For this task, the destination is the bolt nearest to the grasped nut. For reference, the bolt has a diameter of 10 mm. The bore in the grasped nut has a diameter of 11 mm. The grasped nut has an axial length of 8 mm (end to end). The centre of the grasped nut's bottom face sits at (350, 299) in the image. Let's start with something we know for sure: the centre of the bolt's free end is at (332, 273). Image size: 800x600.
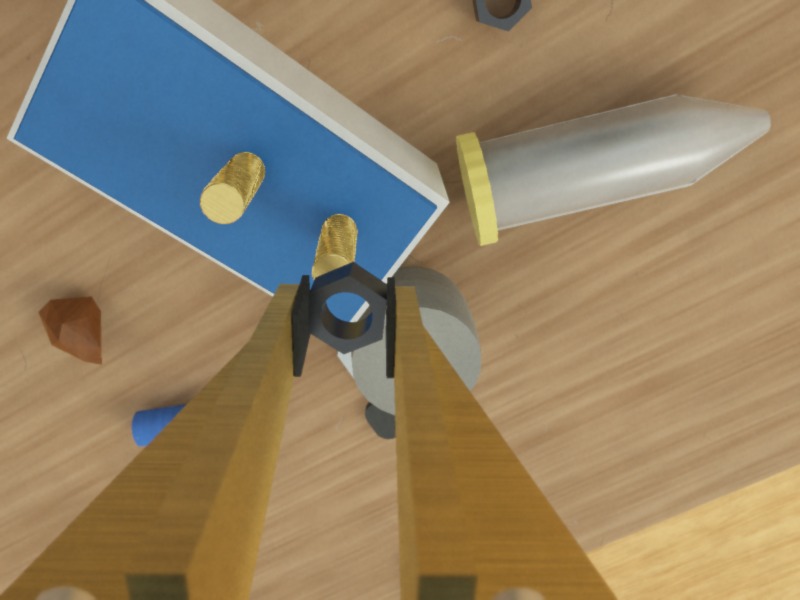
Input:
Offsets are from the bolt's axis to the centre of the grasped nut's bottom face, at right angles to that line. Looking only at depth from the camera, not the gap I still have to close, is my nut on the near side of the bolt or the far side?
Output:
It's on the far side.

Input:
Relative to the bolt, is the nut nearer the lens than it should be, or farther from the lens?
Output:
Farther

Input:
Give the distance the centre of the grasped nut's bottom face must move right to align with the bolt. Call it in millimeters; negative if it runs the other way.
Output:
-4.9

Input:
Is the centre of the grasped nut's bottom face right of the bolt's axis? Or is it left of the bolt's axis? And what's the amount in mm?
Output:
right, 4.9 mm
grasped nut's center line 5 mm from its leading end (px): (348, 309)
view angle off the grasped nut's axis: 25°
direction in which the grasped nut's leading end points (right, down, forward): [0.03, -0.41, 0.91]
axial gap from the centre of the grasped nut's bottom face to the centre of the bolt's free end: 11.0 mm
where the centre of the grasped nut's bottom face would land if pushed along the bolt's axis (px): (352, 279)
